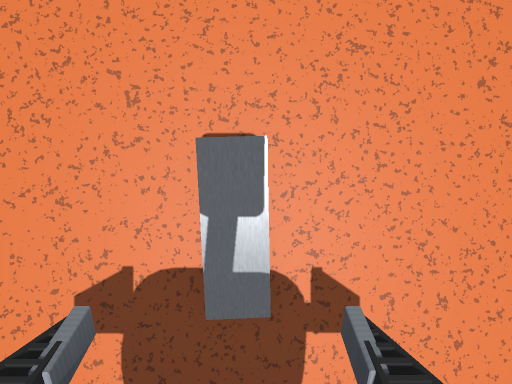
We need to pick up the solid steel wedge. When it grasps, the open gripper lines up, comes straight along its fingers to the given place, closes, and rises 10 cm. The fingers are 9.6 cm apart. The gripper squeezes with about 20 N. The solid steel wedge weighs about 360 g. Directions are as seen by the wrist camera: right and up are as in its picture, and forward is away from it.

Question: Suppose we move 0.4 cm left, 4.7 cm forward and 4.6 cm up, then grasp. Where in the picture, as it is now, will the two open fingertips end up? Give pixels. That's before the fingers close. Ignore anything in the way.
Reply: (129, 198) and (311, 200)

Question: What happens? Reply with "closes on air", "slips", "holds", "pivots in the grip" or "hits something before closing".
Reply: holds

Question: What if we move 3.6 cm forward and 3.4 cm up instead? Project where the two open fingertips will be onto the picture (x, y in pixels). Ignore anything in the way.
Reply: (129, 221) and (323, 223)

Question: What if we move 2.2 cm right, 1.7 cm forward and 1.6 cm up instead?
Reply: (162, 267) and (381, 268)

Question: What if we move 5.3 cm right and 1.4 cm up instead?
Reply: (233, 284) and (479, 285)

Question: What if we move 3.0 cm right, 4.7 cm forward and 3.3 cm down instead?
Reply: (194, 348) and (376, 347)

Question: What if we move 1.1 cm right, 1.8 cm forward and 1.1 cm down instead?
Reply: (139, 328) and (357, 328)
